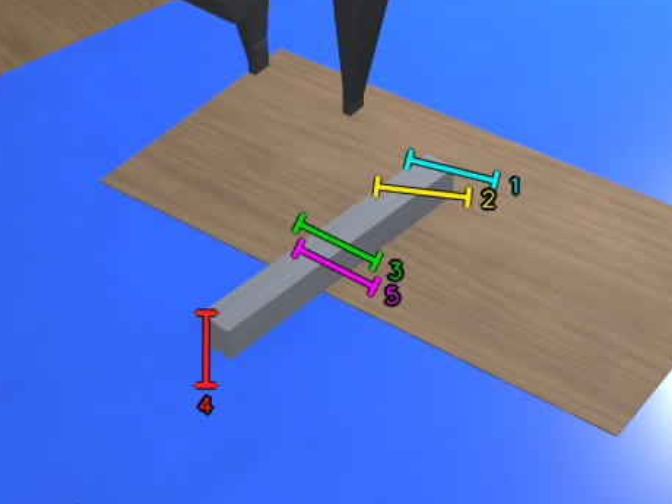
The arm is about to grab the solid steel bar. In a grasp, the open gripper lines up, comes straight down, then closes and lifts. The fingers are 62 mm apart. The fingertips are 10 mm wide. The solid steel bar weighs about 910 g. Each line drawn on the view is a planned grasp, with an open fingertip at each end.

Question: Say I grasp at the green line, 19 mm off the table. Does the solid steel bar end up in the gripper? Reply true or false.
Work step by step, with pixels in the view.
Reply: Open fingertips: (298, 223) and (376, 261)
Way in: clear.
The fingers overlap it by 5 mm from their tips.
Width at the pads: 24 mm
Once gripped, the pads press on it about 5° from head-on.
Weight: about 910 g
Center of mass: (334, 250), 1 mm horizontally from the middle of where it's gripped
The pads can hold that.
Answer: true
